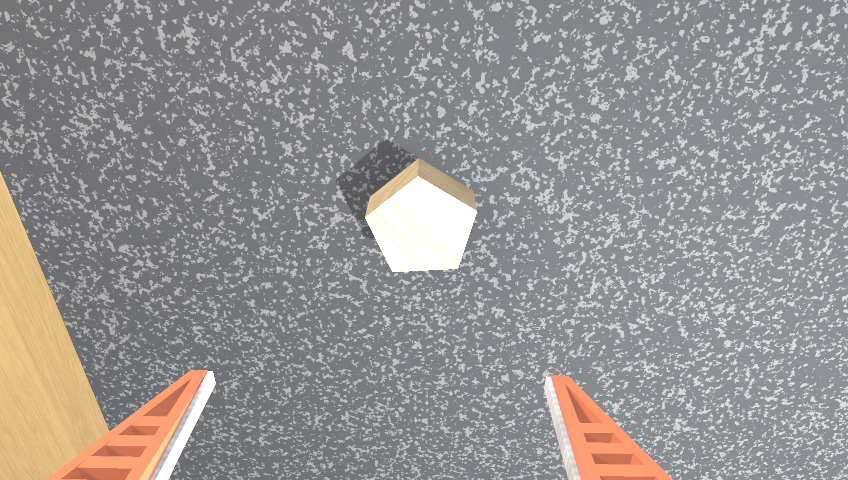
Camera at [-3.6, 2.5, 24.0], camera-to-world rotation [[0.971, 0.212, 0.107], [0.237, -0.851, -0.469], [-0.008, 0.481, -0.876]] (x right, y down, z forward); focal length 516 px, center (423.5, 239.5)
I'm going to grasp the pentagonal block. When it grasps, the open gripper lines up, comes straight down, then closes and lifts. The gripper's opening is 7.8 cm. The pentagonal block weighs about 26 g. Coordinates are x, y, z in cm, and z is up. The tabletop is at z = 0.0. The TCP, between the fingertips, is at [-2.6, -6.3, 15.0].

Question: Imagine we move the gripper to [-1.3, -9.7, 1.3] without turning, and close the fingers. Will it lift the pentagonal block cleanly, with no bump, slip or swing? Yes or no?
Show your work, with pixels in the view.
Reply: Open fingertips: [338, 237] and [493, 239]
Their height above the table: 1.3 cm
Way in: clear.
The fingers overlap it by 1.1 cm from their tips.
Width at the pads: 4.0 cm
Once gripped, the pads press on it about 20° from head-on.
Weight: about 26 g
Center of mass: [422, 219], 1.0 cm horizontally from the middle of where it's gripped
The pads can hold that.
Answer: Yes

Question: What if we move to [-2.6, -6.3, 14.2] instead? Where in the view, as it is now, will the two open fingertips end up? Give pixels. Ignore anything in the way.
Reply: [225, 354] and [538, 359]

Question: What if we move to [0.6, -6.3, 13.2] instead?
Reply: [357, 352] and [643, 357]

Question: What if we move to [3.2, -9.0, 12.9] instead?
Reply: [427, 425] and [680, 429]

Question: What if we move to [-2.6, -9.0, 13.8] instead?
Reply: [224, 419] and [503, 423]

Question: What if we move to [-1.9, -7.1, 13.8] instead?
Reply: [257, 375] and [552, 380]

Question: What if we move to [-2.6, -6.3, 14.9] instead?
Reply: [215, 375] and [544, 380]
